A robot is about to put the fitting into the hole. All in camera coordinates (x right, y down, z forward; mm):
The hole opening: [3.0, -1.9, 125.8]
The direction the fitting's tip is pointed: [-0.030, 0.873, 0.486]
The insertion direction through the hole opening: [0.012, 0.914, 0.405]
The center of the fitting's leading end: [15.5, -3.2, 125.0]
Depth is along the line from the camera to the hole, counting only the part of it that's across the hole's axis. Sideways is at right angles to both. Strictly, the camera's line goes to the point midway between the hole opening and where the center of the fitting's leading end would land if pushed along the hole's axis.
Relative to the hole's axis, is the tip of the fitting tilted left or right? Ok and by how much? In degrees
Left, 3°
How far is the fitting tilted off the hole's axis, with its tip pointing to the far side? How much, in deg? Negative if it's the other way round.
5
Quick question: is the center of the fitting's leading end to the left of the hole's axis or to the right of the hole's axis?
Right
